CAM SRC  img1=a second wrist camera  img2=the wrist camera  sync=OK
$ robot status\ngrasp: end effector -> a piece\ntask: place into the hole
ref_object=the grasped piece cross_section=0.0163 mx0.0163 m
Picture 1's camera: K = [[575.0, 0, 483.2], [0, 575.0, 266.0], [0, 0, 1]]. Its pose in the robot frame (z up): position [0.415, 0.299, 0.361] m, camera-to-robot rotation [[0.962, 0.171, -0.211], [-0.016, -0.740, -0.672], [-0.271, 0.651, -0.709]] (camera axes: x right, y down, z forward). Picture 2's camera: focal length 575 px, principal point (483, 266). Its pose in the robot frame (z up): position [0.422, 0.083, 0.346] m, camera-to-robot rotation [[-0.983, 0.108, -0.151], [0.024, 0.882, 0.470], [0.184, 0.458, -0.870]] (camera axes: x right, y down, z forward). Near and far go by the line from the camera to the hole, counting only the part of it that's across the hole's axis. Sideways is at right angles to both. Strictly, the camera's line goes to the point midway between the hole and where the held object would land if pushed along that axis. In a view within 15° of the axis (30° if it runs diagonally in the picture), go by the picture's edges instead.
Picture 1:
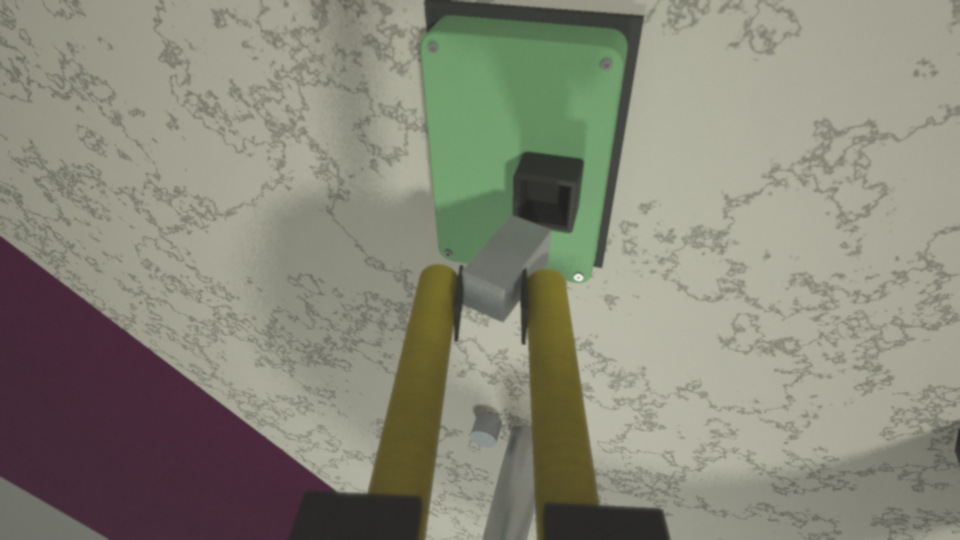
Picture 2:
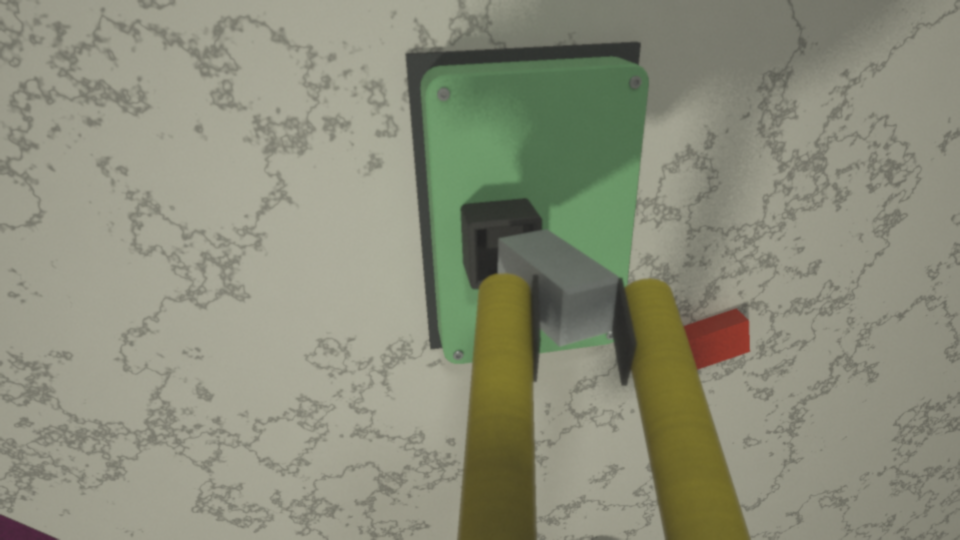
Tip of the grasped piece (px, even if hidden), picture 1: (531, 237)
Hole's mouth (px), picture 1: (543, 204)
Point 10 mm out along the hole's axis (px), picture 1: (538, 220)
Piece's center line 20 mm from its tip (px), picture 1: (505, 269)
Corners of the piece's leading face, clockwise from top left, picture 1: (515, 216), (550, 229), (546, 258), (514, 244)
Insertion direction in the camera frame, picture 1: [0.27, -0.65, 0.71]
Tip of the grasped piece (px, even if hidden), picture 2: (520, 257)
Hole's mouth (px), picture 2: (506, 254)
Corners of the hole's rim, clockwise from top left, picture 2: (477, 231), (534, 225), (533, 276), (478, 282)
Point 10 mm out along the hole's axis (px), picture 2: (513, 268)
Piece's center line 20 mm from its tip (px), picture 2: (556, 285)
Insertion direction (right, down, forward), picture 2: [-0.18, -0.46, 0.87]
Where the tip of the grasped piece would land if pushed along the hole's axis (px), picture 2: (510, 238)
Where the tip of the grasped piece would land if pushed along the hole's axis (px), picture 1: (538, 215)

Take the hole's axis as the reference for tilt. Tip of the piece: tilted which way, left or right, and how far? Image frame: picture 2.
14.2° to the left

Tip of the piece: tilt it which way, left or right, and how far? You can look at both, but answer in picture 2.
14.2° to the right

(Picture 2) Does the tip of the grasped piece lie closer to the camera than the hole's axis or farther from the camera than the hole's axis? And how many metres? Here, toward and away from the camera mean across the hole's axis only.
0.0044 m closer
